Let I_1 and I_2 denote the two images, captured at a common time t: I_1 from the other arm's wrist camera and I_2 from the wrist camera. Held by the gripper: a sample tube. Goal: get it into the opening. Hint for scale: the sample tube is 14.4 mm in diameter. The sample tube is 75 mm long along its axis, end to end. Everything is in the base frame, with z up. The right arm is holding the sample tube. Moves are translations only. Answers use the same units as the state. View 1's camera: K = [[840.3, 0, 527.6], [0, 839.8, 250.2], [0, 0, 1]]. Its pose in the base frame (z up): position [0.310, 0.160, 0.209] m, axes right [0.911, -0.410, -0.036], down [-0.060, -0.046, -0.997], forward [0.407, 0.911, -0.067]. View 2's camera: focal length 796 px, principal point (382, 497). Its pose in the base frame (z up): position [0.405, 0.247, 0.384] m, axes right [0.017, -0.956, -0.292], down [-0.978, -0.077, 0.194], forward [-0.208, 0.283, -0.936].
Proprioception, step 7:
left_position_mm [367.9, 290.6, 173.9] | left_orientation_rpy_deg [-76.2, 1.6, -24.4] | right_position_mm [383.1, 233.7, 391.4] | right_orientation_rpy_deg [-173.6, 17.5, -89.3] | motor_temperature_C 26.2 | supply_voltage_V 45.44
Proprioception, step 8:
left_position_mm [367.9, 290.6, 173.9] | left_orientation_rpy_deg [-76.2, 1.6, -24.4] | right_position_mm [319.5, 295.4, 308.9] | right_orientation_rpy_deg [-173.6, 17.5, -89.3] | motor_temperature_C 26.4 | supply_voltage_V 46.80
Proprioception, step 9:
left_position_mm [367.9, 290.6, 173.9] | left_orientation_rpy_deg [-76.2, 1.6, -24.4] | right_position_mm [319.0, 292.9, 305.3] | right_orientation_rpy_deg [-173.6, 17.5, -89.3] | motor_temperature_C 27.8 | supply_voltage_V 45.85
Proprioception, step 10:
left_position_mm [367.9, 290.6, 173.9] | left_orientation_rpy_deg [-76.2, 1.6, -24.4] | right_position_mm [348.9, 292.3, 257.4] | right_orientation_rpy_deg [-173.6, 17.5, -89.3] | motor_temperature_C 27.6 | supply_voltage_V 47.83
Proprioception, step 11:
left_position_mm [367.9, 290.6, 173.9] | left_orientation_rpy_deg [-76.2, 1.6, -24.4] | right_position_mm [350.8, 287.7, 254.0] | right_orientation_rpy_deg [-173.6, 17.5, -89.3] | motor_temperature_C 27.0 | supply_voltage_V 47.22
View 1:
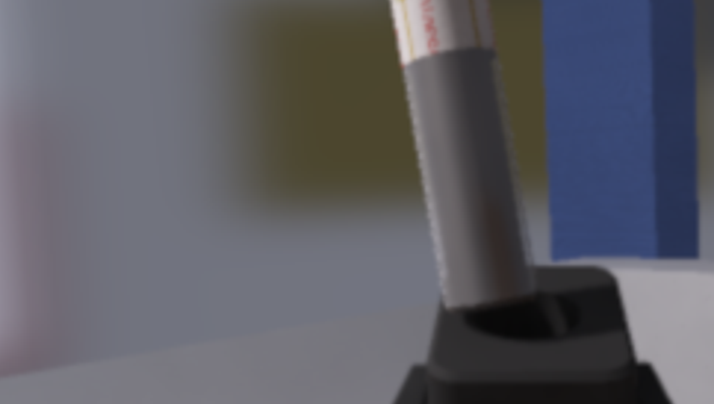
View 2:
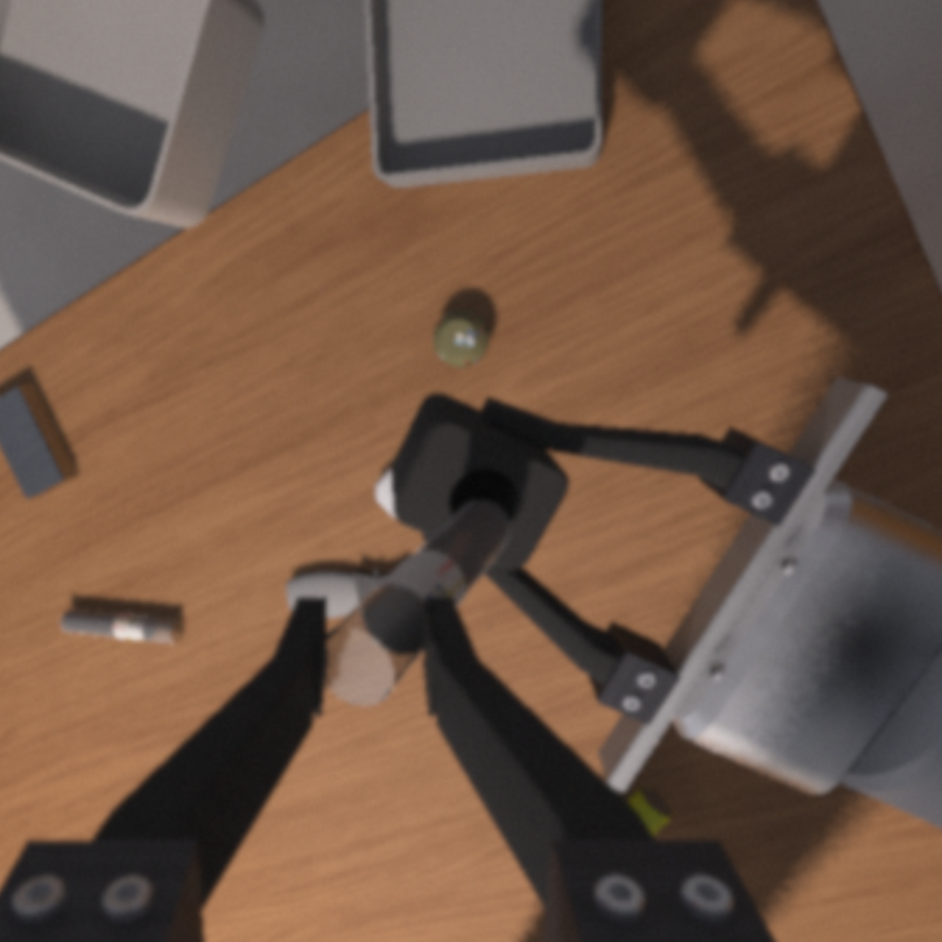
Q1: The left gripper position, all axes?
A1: [367.9, 290.6, 173.9]
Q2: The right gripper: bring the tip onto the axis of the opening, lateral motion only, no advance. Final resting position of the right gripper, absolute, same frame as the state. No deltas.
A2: [356.4, 287.6, 254.6]
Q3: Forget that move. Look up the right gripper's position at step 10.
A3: [348.9, 292.3, 257.4]
